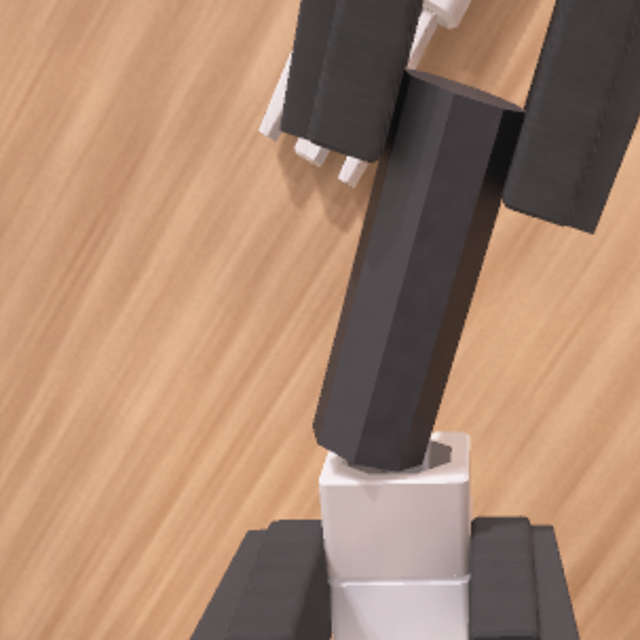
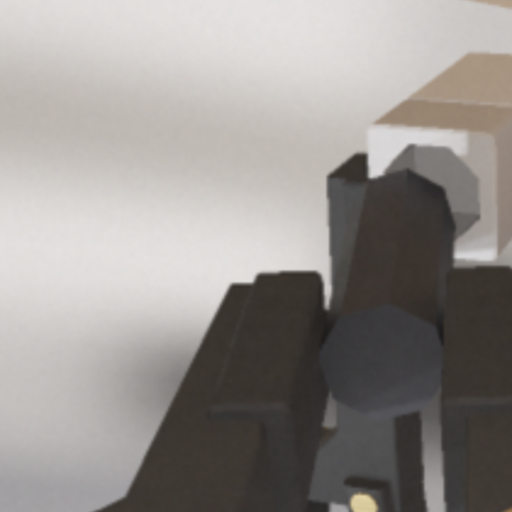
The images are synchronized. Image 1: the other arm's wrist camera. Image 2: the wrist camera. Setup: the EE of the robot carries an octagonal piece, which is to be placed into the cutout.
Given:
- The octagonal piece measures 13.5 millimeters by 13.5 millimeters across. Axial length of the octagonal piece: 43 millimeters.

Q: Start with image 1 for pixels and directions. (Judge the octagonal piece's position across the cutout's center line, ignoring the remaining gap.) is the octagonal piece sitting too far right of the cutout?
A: no

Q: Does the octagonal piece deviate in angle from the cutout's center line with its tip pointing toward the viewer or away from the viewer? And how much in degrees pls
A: Away, 3°

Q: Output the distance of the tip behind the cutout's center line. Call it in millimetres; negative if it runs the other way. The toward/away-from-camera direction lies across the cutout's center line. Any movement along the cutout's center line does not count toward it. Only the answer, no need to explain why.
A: -3

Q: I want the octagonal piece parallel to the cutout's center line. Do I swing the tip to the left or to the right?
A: Right
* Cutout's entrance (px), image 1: (397, 455)
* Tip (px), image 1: (367, 445)
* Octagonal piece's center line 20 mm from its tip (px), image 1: (409, 293)
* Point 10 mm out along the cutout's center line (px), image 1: (393, 379)
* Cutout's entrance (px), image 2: (431, 194)
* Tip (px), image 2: (402, 218)
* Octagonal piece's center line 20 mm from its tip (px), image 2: (394, 277)
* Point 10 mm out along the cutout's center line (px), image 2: (405, 219)
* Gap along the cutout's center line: 2 mm
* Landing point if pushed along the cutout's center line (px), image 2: (409, 212)
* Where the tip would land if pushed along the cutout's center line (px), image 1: (368, 463)

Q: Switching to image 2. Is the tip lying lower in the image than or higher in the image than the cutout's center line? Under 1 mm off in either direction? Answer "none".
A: Lower

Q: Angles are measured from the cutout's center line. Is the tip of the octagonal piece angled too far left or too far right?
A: Too far left

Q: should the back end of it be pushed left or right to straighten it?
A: left
